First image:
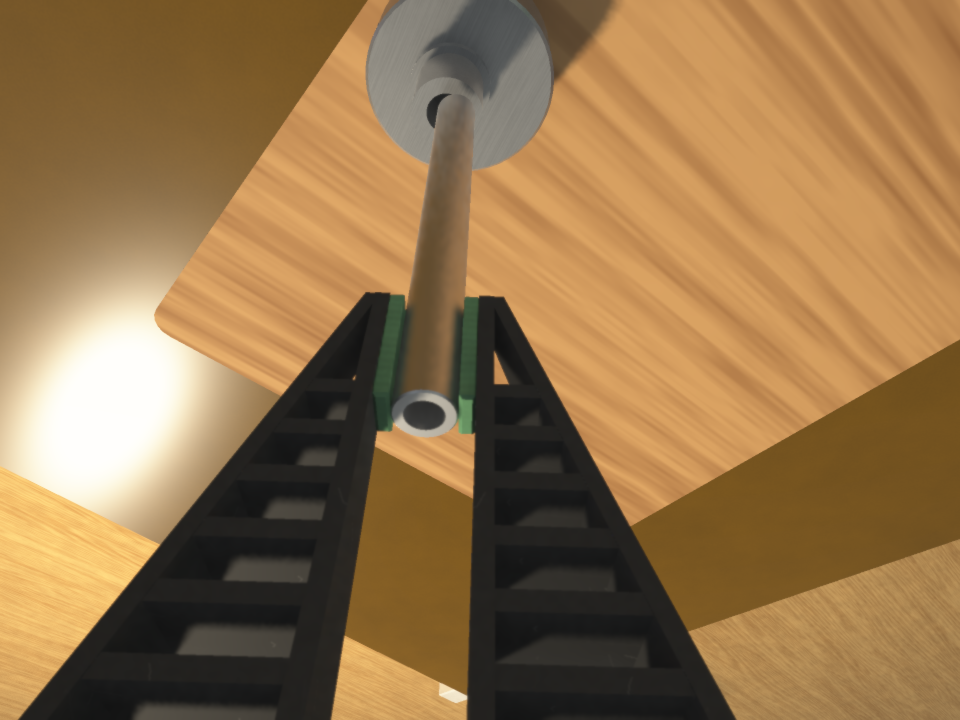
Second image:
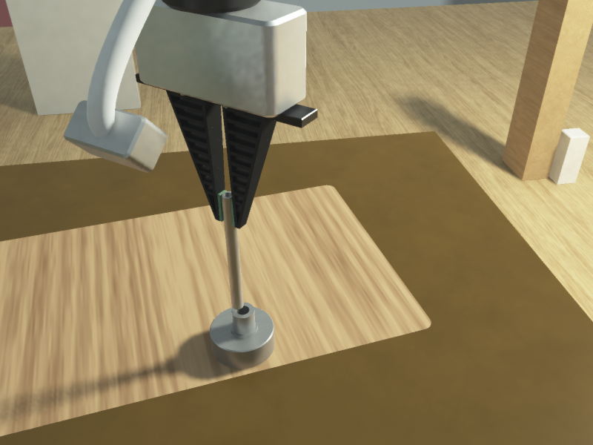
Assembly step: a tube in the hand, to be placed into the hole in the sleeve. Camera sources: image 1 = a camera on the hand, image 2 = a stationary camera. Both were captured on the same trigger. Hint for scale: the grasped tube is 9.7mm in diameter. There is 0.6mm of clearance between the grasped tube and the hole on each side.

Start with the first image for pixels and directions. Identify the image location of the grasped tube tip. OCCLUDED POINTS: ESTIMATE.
[456, 113]

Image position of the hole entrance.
[446, 113]

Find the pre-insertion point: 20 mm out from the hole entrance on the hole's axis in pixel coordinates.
[442, 146]

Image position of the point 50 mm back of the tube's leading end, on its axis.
[445, 210]

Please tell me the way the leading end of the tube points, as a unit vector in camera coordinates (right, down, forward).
[0.02, -0.67, 0.74]

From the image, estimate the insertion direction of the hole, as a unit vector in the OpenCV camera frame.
[0.02, -0.67, 0.74]

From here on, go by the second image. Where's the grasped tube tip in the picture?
[237, 305]

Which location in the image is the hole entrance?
[242, 310]

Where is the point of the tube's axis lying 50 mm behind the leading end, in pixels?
[233, 257]

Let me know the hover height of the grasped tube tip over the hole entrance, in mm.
6 mm

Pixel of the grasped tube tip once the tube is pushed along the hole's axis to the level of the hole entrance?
[238, 310]

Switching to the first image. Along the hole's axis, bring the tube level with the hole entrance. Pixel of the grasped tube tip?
[457, 103]
